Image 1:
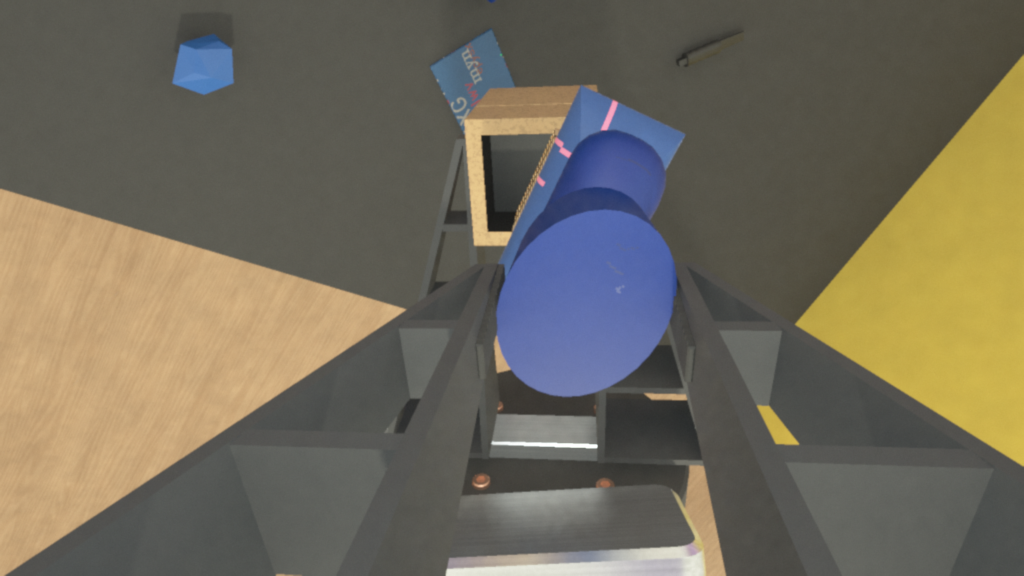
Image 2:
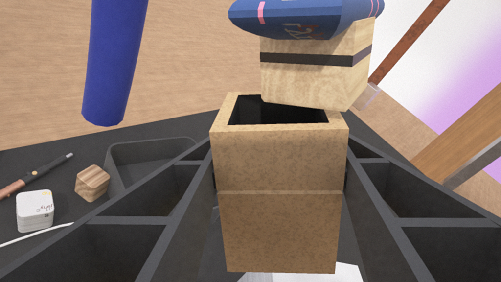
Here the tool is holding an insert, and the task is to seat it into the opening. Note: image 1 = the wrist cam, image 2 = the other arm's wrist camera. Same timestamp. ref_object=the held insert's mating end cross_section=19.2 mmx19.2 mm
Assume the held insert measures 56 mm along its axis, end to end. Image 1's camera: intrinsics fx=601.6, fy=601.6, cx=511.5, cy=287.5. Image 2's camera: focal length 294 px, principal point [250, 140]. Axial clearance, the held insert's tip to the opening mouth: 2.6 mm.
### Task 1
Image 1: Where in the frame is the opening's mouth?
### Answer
[534, 184]
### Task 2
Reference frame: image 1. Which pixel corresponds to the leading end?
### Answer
[577, 188]
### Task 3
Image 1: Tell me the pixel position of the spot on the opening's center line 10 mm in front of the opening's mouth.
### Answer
[530, 199]
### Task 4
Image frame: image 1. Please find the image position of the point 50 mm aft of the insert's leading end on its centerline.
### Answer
[582, 289]
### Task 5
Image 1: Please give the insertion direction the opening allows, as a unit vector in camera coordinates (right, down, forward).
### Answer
[0.10, -0.45, 0.89]
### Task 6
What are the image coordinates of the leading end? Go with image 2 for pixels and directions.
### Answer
[316, 95]
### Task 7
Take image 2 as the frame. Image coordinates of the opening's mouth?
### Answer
[277, 106]
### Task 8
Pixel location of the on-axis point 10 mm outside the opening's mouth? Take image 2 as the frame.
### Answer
[276, 65]
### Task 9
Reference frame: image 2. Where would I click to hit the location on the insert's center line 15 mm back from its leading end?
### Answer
[319, 28]
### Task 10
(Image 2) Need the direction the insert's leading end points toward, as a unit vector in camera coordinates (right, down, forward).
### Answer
[0.04, 0.91, 0.41]
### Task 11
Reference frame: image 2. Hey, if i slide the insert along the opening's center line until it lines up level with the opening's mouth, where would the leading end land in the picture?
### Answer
[315, 105]
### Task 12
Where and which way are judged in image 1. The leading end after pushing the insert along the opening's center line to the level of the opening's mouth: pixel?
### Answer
[577, 184]
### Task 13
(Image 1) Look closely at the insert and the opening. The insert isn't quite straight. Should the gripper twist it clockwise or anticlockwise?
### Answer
anticlockwise
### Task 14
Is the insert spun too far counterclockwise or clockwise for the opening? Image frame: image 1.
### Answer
Clockwise
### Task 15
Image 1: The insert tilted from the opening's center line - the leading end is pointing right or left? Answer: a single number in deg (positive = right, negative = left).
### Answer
-1
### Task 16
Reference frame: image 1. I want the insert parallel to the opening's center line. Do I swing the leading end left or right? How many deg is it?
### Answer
Right, 1 deg
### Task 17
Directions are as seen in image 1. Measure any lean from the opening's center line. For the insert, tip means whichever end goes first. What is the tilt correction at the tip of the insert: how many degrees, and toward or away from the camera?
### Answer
2° toward the camera
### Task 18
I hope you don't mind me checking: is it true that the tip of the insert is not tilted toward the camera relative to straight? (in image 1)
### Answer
Yes
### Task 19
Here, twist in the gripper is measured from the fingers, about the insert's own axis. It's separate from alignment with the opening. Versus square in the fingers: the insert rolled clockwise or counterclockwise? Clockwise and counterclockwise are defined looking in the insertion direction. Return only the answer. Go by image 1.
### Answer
Clockwise
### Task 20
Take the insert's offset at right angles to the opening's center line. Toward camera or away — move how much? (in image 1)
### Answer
1.0 mm away from the camera.
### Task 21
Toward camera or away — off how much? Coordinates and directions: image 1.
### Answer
1.0 mm toward the camera.
